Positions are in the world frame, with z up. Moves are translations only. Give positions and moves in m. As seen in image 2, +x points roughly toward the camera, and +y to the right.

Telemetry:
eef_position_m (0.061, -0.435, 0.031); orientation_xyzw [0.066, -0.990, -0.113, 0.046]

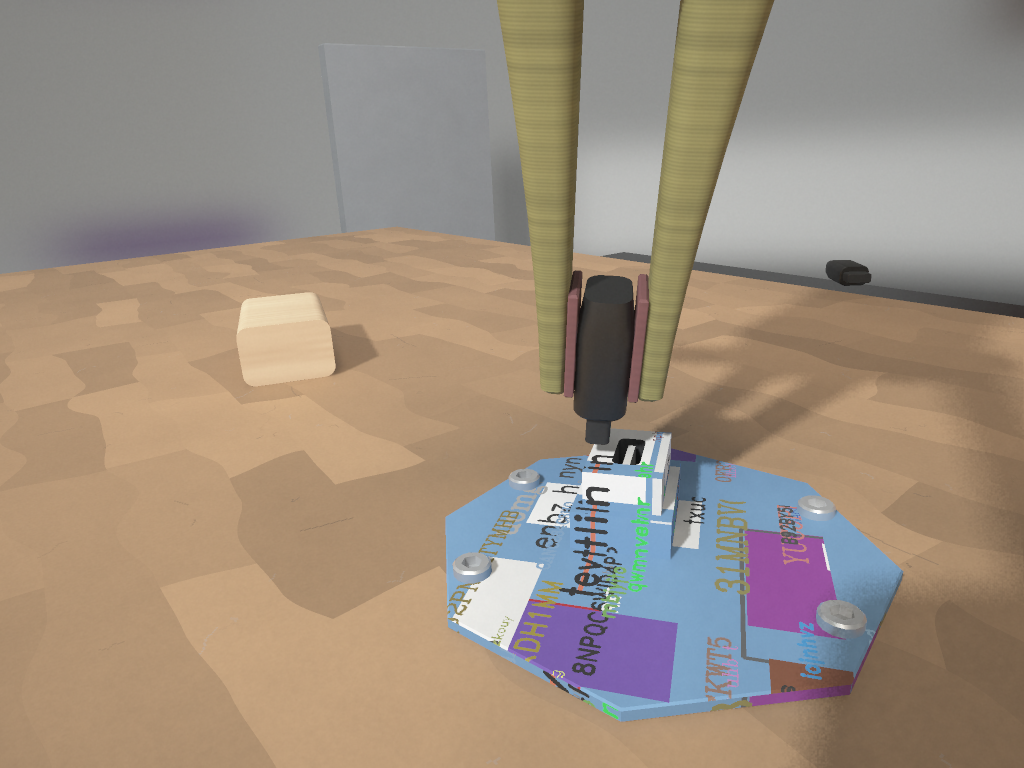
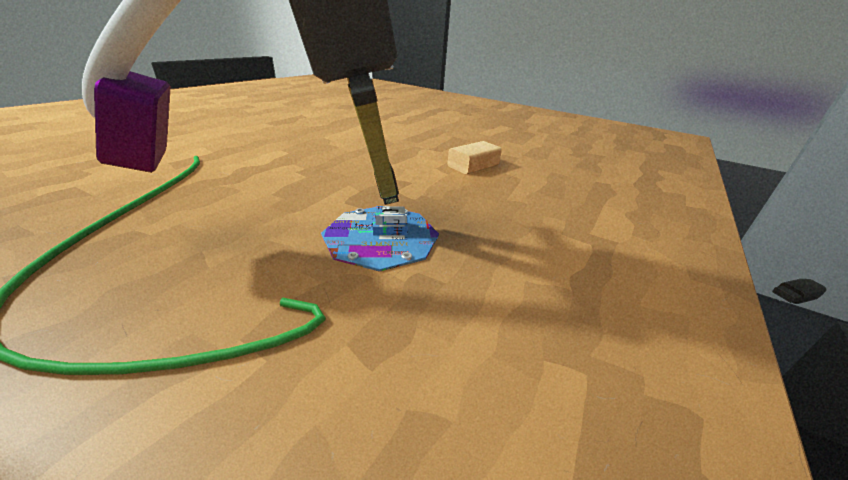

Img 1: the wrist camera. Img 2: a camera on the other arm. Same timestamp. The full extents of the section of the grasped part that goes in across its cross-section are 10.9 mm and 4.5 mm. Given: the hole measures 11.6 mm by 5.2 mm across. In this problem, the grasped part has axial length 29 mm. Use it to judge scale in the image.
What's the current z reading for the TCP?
0.031 m
